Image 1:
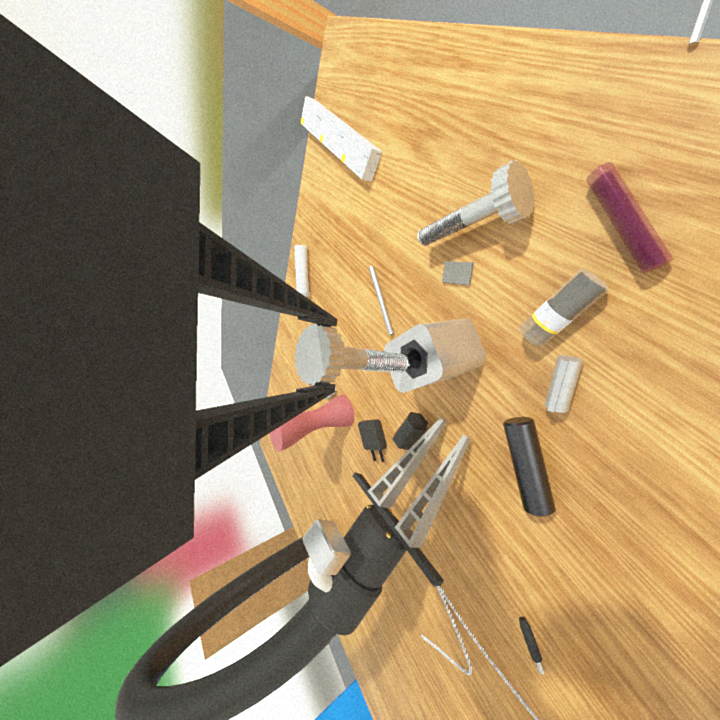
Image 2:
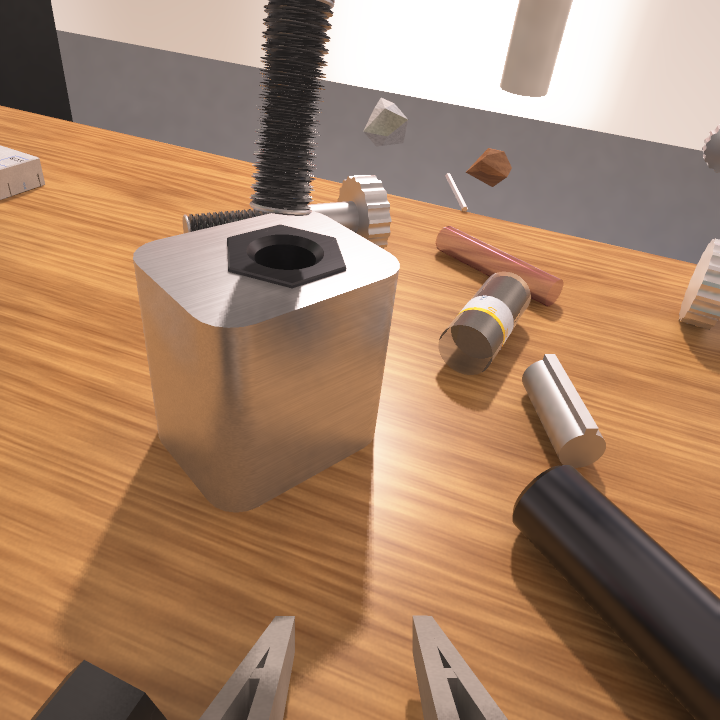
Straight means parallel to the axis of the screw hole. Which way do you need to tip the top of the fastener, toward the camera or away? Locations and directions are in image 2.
toward
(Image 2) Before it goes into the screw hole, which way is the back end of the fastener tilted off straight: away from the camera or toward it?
The back end is tilted 15° away from the camera.
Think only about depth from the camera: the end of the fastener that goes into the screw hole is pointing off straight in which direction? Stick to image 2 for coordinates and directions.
Toward the camera
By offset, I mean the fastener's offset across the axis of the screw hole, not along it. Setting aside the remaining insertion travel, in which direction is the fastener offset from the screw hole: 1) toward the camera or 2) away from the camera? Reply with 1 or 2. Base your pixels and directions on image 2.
1
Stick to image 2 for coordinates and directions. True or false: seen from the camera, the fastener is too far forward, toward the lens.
True
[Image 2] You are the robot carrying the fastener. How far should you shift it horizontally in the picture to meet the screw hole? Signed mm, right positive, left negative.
+1.5 mm
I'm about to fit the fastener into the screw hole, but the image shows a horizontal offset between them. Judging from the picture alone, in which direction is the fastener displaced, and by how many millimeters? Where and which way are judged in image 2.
Left, 1.5 mm.
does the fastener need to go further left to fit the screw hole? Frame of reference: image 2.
no
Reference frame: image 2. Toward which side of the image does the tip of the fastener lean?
Left
